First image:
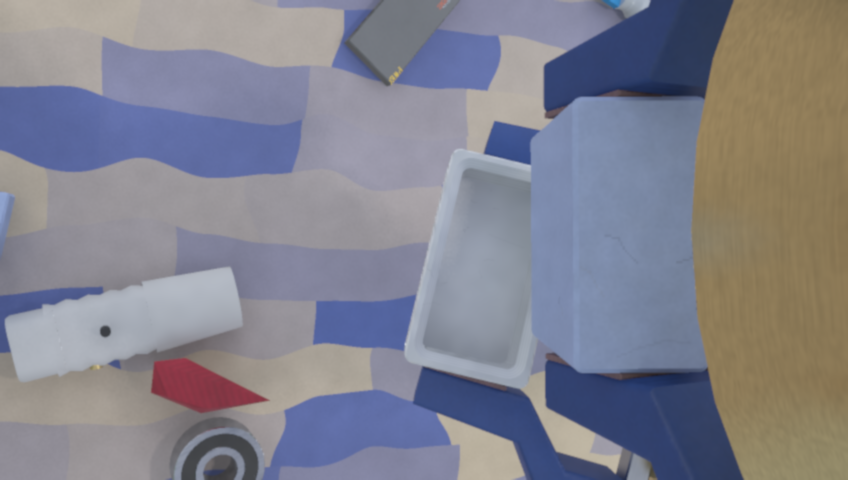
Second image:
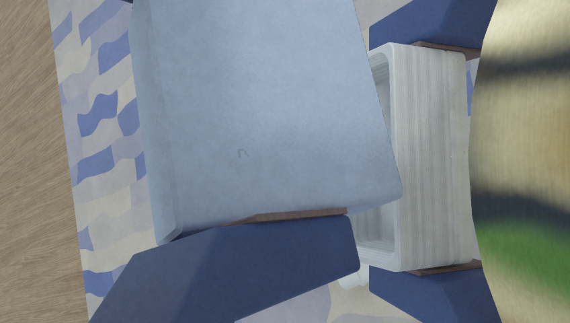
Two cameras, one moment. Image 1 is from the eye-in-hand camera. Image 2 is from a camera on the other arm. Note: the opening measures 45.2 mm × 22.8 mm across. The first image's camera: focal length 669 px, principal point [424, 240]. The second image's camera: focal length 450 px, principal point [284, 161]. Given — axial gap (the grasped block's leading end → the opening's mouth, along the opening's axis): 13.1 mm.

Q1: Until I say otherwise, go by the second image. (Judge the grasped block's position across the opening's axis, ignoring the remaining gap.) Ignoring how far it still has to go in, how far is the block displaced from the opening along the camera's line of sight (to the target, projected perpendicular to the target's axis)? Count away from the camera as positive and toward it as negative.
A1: -14.8 mm
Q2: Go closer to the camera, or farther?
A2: Farther.
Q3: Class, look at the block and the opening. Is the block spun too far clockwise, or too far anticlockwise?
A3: anticlockwise
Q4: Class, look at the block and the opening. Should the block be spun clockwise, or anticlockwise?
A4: clockwise
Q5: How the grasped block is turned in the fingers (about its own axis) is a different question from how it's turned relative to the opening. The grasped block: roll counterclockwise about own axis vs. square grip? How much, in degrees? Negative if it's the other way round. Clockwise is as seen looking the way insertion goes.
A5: 0.0
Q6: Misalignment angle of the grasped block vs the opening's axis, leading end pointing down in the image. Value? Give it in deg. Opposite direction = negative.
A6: -5.0
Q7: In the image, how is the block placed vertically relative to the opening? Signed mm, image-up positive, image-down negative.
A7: +12.0 mm
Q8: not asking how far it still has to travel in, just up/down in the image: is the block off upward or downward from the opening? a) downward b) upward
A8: b
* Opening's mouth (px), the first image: [489, 266]
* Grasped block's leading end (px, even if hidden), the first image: [579, 236]
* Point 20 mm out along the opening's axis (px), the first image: [502, 262]
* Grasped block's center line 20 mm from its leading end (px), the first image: [605, 235]
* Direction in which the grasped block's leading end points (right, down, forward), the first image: [-0.01, 0.00, 1.00]
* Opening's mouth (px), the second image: [357, 159]
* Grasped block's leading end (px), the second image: [348, 105]
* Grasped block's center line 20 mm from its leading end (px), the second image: [260, 109]
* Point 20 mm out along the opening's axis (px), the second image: [286, 158]
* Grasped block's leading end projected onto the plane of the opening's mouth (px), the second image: [398, 109]
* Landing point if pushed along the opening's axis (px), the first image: [565, 241]
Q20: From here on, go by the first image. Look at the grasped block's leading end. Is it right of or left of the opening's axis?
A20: Right
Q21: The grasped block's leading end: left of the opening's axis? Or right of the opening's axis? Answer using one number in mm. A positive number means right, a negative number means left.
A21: 18.1
